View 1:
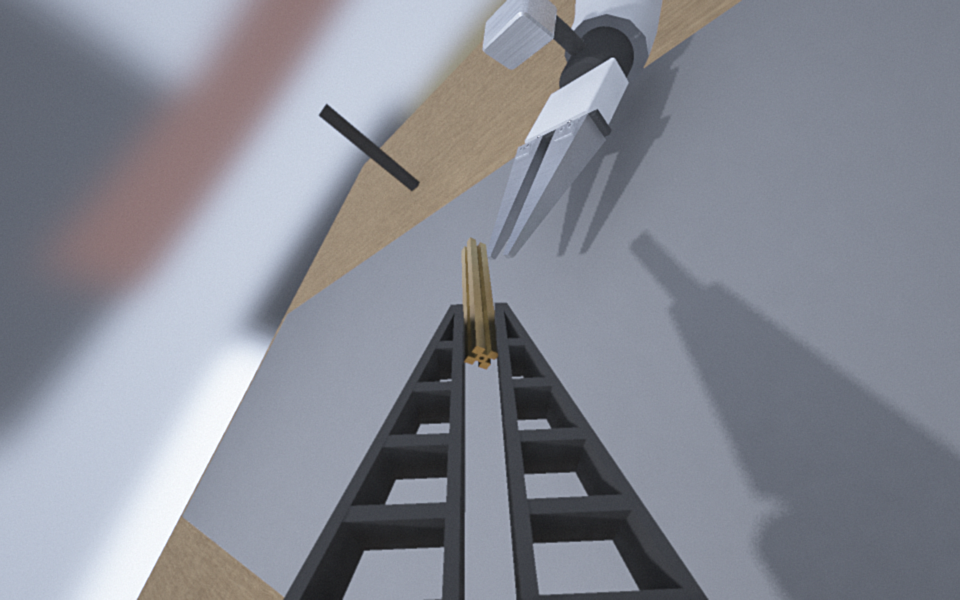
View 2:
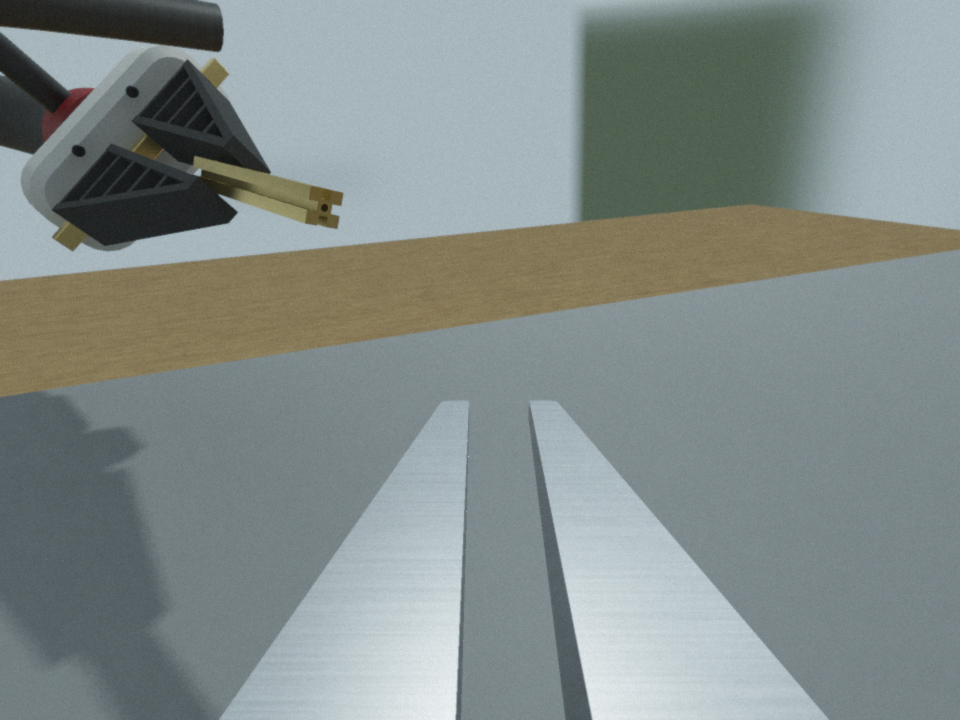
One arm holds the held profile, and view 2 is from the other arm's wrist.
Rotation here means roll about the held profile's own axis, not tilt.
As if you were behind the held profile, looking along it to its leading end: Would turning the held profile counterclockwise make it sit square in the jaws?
Yes
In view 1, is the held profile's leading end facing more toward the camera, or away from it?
Away
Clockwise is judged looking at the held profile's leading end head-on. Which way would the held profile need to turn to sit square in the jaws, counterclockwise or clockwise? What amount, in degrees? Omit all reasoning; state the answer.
Clockwise, 31 degrees
